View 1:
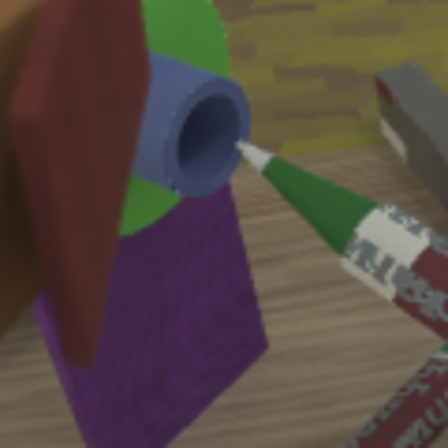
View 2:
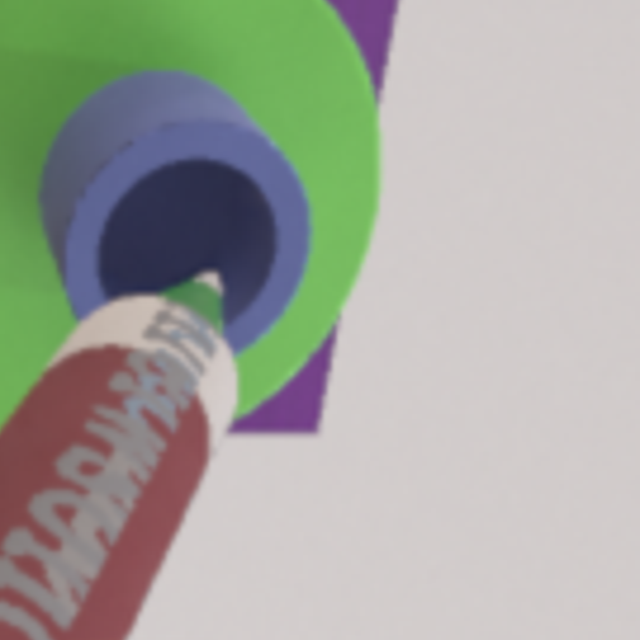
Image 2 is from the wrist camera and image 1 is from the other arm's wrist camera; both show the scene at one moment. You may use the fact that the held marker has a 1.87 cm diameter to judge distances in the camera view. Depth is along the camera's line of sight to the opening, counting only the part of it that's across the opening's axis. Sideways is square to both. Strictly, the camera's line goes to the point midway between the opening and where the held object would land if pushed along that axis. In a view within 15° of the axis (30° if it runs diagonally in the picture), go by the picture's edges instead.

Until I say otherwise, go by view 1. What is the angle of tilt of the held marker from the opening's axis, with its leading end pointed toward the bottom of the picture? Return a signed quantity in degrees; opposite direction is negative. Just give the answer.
-13.4
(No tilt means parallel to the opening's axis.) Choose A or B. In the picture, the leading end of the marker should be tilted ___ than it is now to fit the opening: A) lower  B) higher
A
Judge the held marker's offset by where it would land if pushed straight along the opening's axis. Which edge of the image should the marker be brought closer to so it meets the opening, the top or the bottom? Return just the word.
bottom
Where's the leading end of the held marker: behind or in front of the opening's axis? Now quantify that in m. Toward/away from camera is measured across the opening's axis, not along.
0.0006 m in front
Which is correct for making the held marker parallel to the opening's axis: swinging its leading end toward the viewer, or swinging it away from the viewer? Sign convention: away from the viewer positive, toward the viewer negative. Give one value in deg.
15.2
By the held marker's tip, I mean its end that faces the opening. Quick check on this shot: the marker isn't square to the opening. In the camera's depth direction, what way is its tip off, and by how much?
Toward the camera, 15.2°
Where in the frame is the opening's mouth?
(209, 138)
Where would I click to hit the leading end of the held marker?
(238, 143)
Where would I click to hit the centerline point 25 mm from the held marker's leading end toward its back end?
(318, 201)
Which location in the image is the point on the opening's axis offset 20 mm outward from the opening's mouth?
(270, 162)
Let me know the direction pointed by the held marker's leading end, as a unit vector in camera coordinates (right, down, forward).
[-0.79, -0.51, 0.33]
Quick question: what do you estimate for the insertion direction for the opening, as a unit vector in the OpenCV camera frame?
[-0.80, -0.24, 0.55]
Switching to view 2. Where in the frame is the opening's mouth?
(186, 253)
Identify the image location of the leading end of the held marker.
(211, 280)
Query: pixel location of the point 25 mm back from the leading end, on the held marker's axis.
(171, 345)
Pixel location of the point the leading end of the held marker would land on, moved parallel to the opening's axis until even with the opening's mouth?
(197, 257)
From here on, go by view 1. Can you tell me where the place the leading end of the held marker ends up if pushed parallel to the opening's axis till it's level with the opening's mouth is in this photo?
(209, 132)
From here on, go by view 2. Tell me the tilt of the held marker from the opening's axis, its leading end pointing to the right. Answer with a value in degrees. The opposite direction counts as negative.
16.1
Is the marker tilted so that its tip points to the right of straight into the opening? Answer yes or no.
yes
